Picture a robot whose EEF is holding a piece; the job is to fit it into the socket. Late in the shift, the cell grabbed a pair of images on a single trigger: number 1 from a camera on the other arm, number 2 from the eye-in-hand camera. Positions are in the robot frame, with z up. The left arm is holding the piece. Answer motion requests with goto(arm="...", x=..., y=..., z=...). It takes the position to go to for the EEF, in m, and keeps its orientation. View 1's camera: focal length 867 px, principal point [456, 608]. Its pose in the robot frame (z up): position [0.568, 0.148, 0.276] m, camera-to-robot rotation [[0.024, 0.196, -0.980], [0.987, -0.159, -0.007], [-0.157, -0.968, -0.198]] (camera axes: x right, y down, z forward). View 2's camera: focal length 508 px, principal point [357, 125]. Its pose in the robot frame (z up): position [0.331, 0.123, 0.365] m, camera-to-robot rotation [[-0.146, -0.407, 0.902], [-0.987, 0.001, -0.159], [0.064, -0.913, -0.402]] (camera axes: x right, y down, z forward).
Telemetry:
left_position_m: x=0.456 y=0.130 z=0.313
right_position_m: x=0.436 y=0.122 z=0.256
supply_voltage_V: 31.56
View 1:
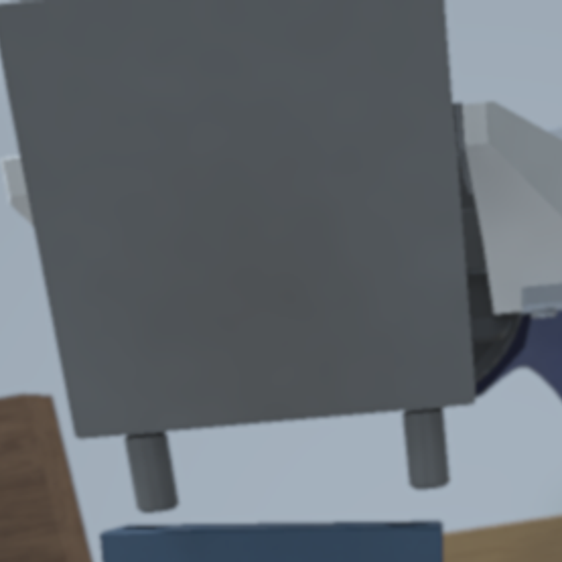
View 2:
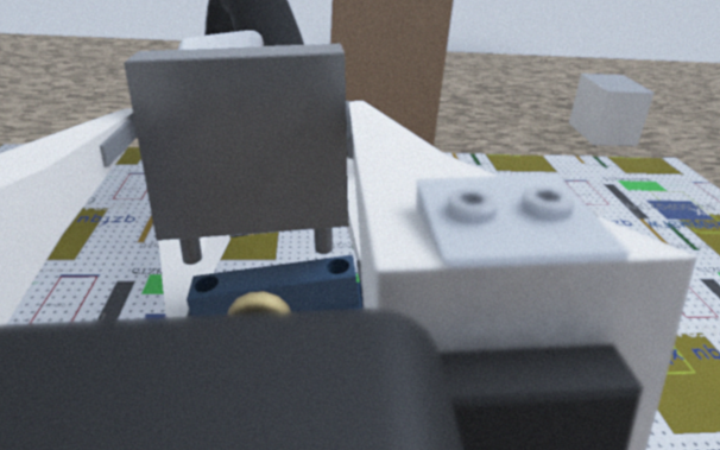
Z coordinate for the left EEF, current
0.313

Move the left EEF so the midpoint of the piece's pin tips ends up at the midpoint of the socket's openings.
goto(arm="left", x=0.452, y=0.126, z=0.309)
